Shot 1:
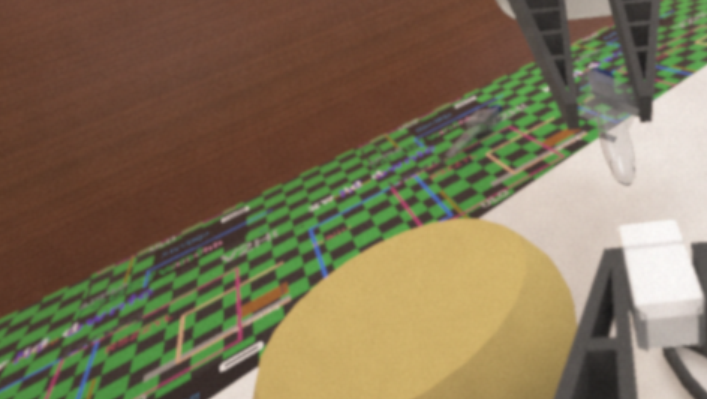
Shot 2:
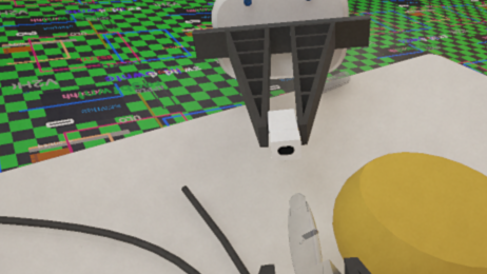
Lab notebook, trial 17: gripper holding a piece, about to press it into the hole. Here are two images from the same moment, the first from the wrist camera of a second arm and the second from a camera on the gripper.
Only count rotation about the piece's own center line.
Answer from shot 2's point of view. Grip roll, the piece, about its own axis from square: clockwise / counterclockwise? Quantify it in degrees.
counterclockwise, 29 deg
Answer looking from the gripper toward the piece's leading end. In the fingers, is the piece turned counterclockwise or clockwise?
counterclockwise
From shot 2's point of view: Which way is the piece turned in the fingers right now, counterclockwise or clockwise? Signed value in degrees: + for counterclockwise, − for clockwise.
+29
